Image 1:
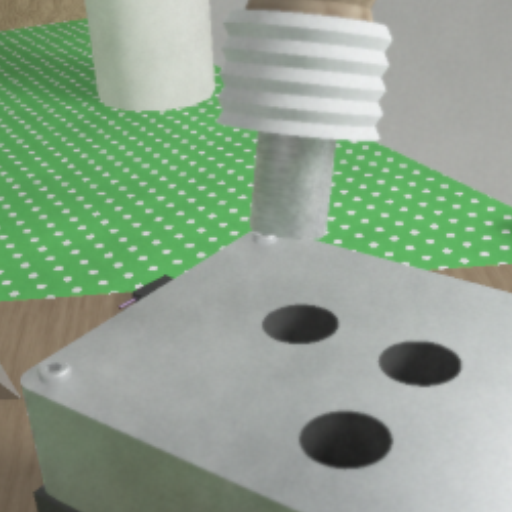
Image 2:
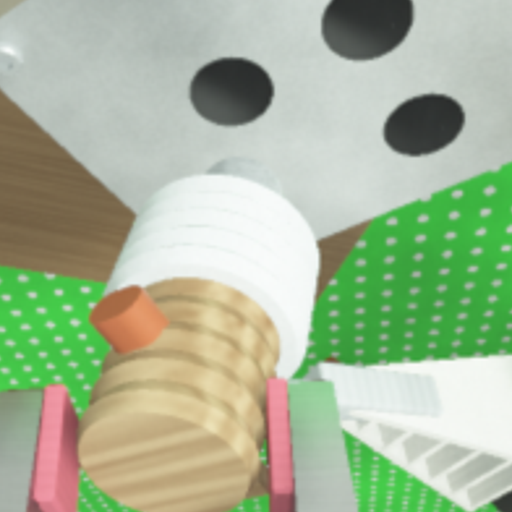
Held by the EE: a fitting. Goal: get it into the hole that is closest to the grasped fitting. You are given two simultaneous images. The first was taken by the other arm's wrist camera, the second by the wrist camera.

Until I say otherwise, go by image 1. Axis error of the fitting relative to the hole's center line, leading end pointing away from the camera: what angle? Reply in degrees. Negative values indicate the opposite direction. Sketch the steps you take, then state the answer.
If it were straight, the fitting would be seen about 65° from end-on
It's seen about 80° from end-on
Its back end leans 80 - 65 = 15° farther from the camera, so its leading end points closer to the camera
Final answer: -15

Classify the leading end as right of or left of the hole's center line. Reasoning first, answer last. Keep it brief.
Leading end at (287, 231), hole at (300, 323)
Gap along the axis ≈ 20.5 mm
Pushed straight in, it lands at (290, 330)
Its miss has a component of 10.5 px left
Scale that way ≈ 5.23 px/mm
Offset = 10.5 / 5.23 = 2.0 mm
Final answer: left

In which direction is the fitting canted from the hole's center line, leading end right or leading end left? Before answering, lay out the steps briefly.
Leading end at (287, 231)
30 mm back along its center line: (305, 54)
If it were straight, that would be at (282, 60)
The difference has a component of 23.2 px right
At about 6.13 px/mm, that's 23.2 / 6.13 = 3.8 mm
Its back end leans asin(3.8 / 30) = 7° that way, so its leading end points left
Final answer: left

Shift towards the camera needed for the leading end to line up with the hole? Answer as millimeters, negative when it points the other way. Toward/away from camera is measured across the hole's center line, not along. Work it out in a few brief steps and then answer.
Image 1: leading end at (287, 231), hole at (300, 323)
Image 2: leading end at (242, 191), hole at (231, 93)
Let g be the gap along the axis, d the offset away from image 1's camera, and s the offset to the right in image 1
s ≈ -2.0 mm
In image 1 it looks 16.3 mm out along the axis: 0.86 g + 0.52 d = 16.3
In image 2 it looks 1.3 mm across the axis (right is positive): -0.91 d + 0.42 s = 1.3
Solving: g = 20.4 mm, d = -2.4 mm
Final answer: -2.4
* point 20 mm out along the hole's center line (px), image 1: (298, 228)
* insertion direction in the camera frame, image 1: [0.03, 0.84, 0.54]
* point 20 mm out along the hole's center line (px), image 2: (234, 177)
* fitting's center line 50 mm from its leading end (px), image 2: (176, 422)
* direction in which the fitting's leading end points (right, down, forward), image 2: [0.17, -0.72, 0.68]
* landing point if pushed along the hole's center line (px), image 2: (239, 105)

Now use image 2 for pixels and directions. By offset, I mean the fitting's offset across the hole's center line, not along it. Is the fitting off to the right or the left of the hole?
It's off to the right.

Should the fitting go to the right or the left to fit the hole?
It should go to the left.

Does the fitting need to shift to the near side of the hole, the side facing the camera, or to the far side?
near
